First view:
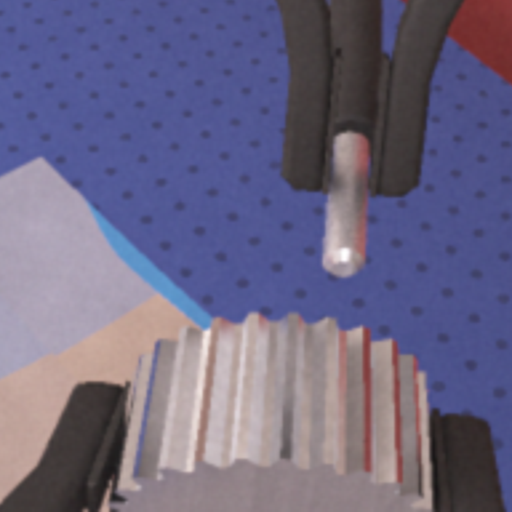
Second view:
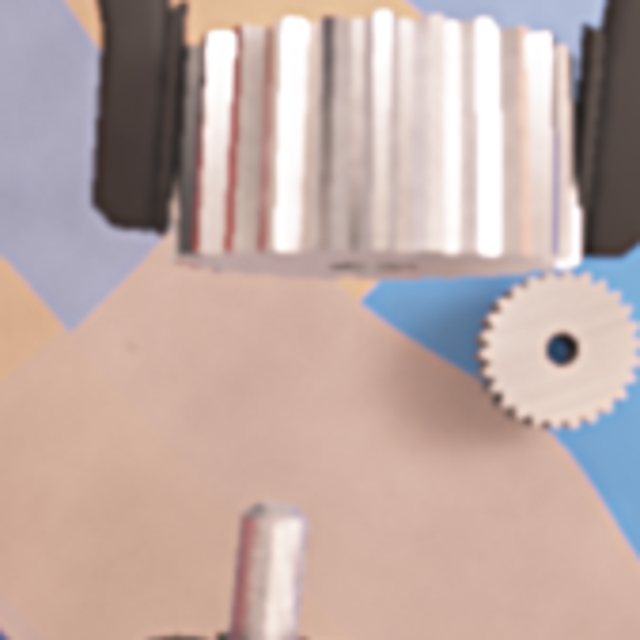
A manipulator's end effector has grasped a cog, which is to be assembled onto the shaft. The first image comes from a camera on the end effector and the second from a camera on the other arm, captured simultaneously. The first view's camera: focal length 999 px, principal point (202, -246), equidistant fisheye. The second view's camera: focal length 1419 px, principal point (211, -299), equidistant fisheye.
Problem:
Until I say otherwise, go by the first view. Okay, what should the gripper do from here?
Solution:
Swing the cog's back end 3° to the left, pivoting on its leading end. Shift the cog 7 mm to the right. Then slide it straight on.
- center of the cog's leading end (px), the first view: (279, 395)
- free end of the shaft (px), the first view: (343, 269)
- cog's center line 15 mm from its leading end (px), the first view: (272, 499)
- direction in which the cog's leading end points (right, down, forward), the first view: [0.10, -0.37, 0.92]
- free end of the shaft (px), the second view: (276, 503)
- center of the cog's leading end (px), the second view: (373, 267)
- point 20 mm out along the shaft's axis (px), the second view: (295, 284)
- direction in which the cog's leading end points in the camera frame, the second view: [-0.04, 0.89, -0.46]
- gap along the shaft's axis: 22 mm
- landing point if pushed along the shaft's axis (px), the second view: (353, 509)
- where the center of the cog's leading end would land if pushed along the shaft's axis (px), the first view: (294, 264)
